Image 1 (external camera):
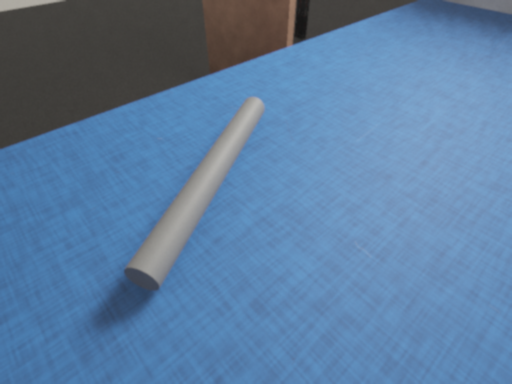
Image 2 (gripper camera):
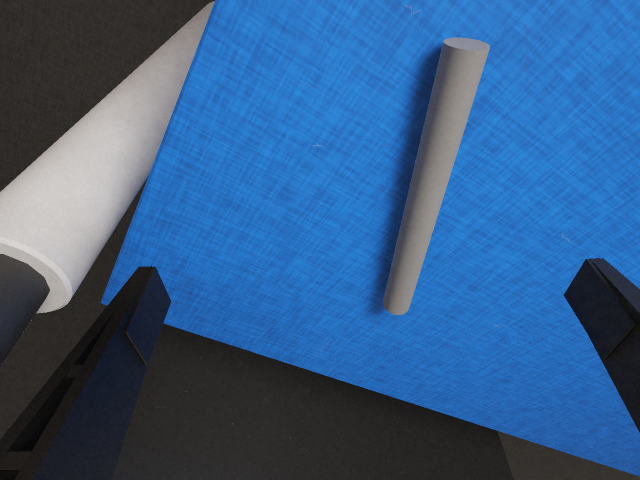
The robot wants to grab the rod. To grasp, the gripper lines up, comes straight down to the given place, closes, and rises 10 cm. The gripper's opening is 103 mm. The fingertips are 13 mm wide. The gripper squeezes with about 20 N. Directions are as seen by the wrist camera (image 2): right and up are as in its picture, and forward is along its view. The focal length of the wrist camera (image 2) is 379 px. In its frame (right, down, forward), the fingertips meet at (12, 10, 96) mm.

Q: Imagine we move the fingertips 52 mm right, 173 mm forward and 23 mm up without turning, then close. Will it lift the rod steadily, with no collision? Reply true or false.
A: true
